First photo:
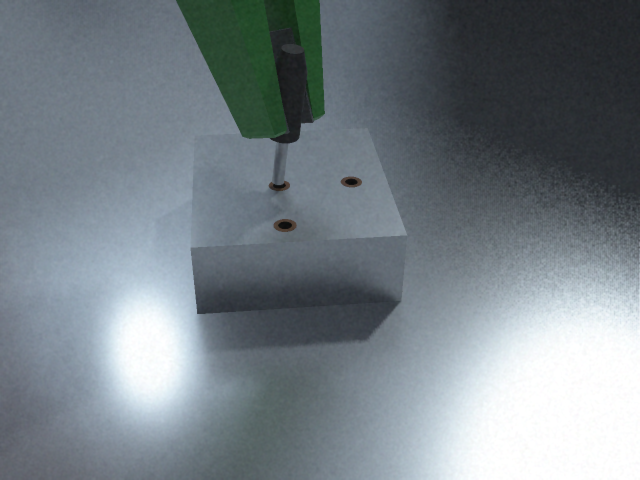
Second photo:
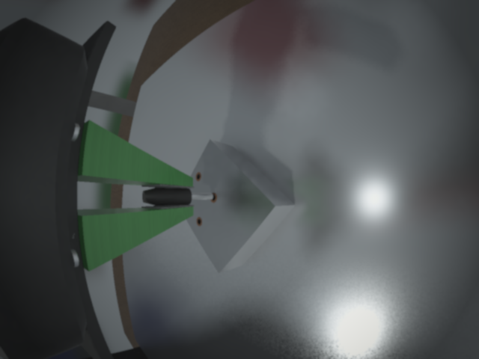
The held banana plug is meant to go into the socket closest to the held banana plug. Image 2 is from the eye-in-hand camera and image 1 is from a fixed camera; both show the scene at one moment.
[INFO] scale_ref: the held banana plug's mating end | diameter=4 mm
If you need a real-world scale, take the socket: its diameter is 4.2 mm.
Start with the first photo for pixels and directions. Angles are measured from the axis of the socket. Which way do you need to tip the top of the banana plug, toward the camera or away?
away
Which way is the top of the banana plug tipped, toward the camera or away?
toward
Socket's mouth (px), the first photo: x=279, y=185
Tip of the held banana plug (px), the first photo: x=277, y=183
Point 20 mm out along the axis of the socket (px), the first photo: x=278, y=130
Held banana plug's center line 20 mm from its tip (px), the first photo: x=283, y=129
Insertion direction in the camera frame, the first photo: [-0.01, 0.82, 0.57]
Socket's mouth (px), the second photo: x=213, y=197
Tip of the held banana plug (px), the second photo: x=212, y=196
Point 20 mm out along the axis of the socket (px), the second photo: x=189, y=196
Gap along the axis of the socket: 1.3 mm
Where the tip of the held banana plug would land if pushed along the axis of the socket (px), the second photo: x=213, y=196
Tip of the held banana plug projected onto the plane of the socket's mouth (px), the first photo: x=277, y=186
